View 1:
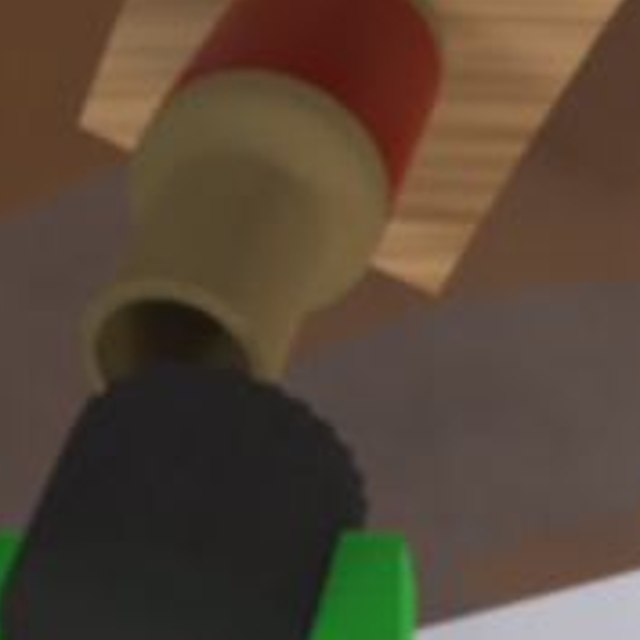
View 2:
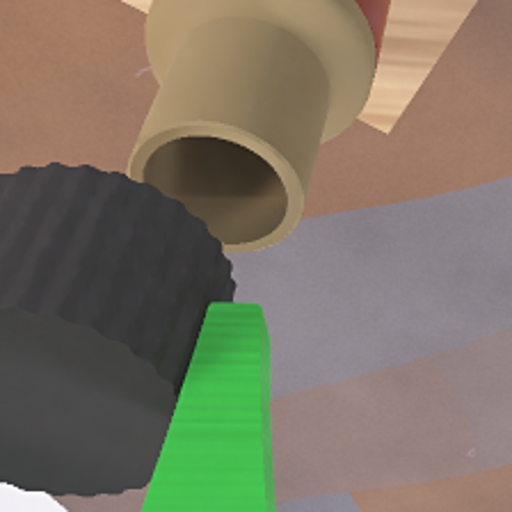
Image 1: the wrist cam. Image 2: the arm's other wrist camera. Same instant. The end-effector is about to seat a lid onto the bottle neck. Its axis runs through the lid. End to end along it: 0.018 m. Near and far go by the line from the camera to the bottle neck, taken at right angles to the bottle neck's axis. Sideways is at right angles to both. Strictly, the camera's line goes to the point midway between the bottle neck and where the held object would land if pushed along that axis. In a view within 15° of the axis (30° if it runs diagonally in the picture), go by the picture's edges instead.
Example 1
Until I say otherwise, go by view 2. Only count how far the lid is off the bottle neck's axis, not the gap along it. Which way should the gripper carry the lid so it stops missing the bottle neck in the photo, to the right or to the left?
It should carry it to the right.

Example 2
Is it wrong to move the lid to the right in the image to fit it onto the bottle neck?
No

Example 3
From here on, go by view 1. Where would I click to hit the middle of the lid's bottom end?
(216, 485)

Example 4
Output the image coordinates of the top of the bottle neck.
(172, 367)

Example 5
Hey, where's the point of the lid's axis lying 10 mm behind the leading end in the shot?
(183, 581)

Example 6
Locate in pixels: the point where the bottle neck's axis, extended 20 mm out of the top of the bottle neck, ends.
(96, 537)

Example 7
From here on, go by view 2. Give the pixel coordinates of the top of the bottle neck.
(216, 192)

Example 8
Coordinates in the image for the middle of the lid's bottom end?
(101, 266)

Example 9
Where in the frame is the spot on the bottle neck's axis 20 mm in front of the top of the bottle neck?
(168, 331)

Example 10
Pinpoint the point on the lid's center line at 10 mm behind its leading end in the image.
(68, 343)

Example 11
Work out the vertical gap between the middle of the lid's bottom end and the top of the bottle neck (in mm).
12.9

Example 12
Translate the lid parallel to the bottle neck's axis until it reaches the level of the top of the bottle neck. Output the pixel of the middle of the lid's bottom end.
(137, 180)

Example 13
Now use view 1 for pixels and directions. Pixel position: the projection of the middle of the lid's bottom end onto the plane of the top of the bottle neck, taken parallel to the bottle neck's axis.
(258, 378)
